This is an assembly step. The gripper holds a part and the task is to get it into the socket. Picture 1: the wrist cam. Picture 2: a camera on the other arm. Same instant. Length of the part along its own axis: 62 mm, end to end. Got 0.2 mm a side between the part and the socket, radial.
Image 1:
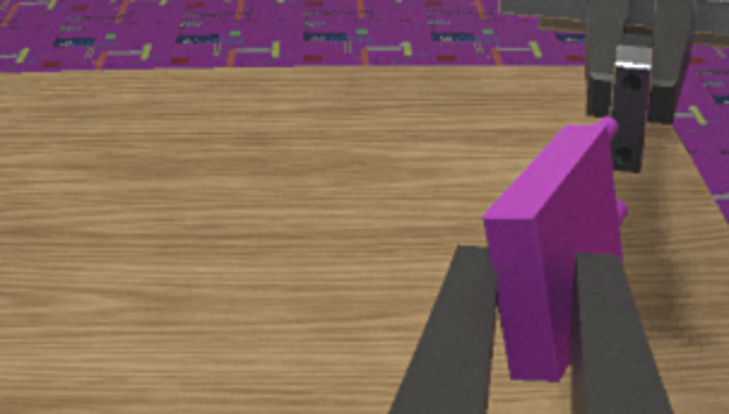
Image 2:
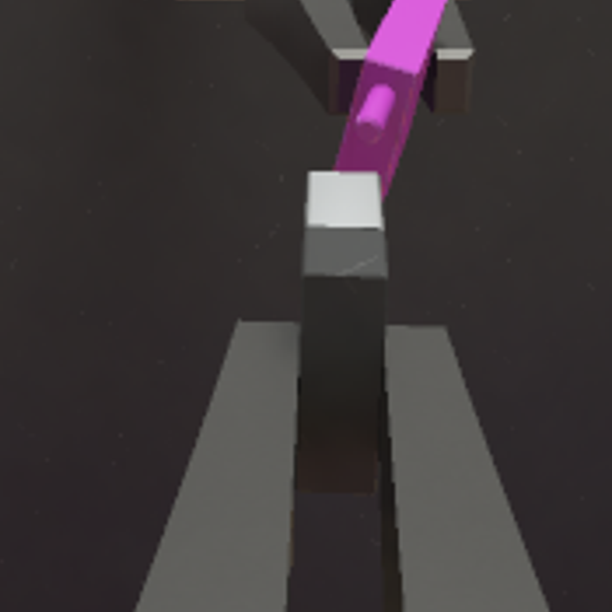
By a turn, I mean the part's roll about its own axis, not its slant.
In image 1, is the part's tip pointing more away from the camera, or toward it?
away

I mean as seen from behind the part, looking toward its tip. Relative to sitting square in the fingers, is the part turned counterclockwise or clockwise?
counterclockwise

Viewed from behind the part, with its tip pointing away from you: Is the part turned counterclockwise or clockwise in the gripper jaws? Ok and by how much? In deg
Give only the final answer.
12° counterclockwise

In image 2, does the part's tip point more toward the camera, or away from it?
toward
